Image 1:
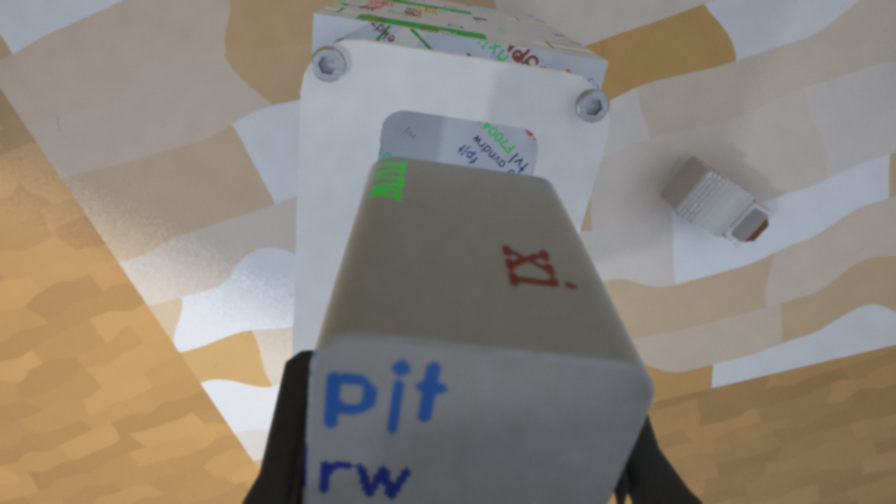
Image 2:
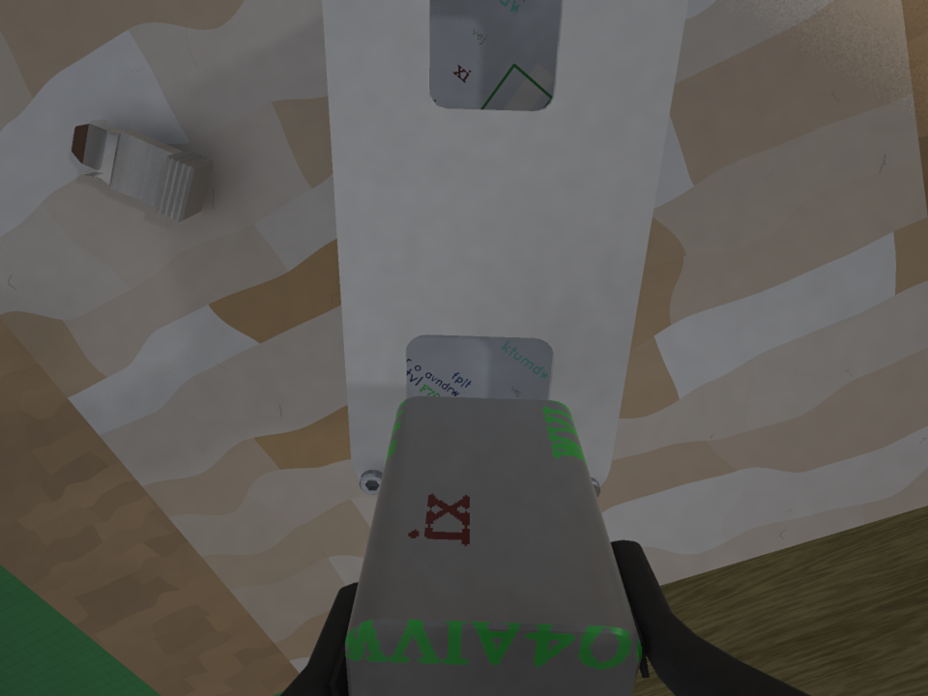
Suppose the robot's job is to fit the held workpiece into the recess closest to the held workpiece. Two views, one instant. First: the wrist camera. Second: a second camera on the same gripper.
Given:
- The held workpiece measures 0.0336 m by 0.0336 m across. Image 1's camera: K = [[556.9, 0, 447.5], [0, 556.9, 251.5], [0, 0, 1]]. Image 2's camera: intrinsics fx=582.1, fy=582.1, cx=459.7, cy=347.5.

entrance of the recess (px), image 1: (451, 194)
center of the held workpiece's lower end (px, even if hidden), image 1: (452, 251)
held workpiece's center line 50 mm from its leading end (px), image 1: (464, 472)
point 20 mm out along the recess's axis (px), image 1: (454, 232)
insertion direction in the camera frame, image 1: [-0.02, -0.47, 0.88]
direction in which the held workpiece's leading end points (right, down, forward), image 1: [-0.02, -0.47, 0.88]
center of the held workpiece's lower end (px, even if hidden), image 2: (481, 470)
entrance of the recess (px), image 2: (477, 402)
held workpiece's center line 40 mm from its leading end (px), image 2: (486, 647)
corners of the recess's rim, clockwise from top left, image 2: (404, 333), (556, 338), (543, 463), (406, 458)
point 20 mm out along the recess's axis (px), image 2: (478, 449)
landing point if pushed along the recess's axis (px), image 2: (479, 401)
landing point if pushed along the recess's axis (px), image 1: (449, 194)
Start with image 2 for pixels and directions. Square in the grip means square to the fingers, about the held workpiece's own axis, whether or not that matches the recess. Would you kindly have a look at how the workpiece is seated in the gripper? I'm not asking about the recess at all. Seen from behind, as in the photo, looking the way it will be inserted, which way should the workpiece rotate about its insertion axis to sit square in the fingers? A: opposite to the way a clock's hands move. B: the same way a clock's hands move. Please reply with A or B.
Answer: A
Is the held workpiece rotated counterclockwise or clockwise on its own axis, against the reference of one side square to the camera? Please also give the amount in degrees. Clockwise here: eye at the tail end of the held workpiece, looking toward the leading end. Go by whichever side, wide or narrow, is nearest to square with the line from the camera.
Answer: clockwise, 4 deg
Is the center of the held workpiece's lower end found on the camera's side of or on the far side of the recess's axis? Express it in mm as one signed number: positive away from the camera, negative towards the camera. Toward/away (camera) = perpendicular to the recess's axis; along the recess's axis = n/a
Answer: -0.3
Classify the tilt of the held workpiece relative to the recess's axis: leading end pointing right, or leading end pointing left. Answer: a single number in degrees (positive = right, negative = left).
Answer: 0
